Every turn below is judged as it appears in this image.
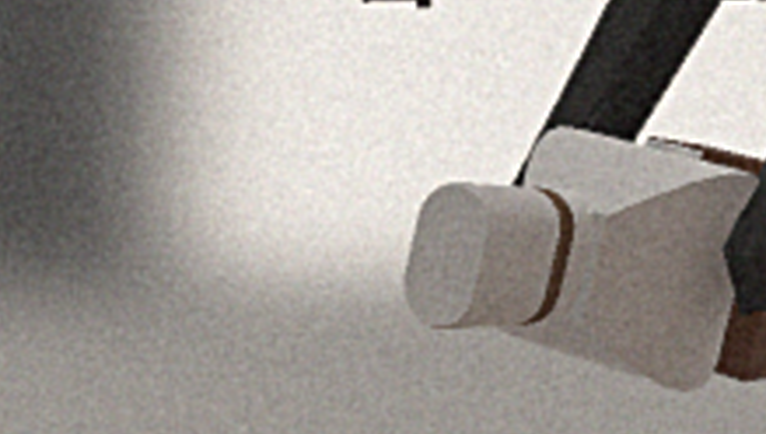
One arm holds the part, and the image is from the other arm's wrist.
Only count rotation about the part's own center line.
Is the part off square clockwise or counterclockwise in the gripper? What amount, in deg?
15.3 deg clockwise
